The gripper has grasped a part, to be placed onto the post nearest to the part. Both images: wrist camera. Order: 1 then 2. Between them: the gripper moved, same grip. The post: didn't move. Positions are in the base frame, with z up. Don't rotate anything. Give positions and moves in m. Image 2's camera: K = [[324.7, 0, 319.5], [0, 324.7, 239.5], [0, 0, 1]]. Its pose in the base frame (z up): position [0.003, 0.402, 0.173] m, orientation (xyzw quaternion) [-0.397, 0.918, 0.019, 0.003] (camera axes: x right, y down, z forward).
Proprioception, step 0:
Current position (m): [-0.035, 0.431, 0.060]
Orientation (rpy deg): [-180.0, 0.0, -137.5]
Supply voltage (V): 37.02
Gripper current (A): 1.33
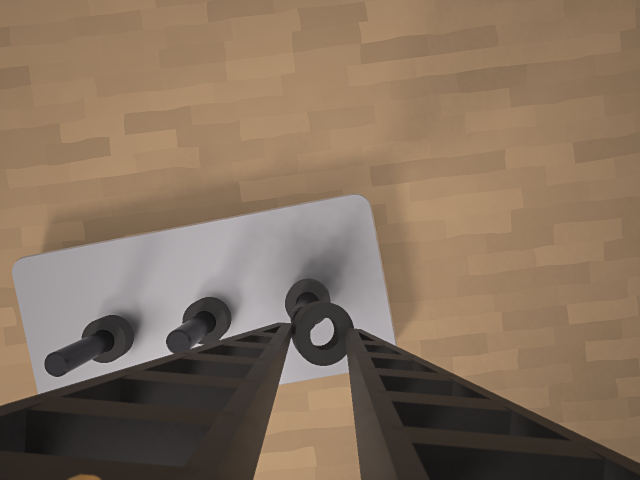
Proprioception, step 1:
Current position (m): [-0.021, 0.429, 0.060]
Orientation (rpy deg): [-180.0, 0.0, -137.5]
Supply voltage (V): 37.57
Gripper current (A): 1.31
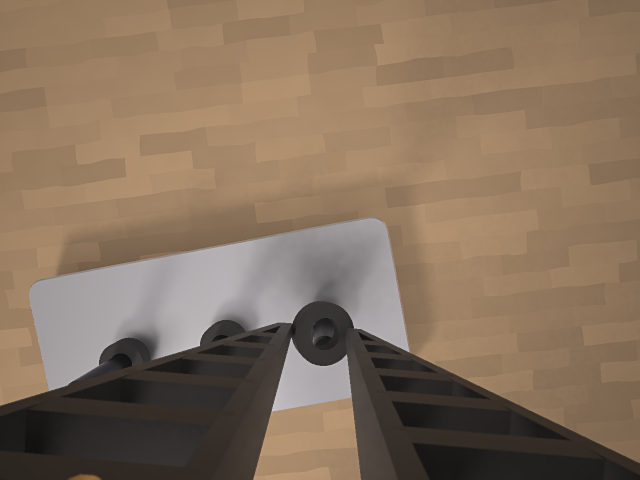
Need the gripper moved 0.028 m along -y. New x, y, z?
[-0.021, 0.401, 0.060]
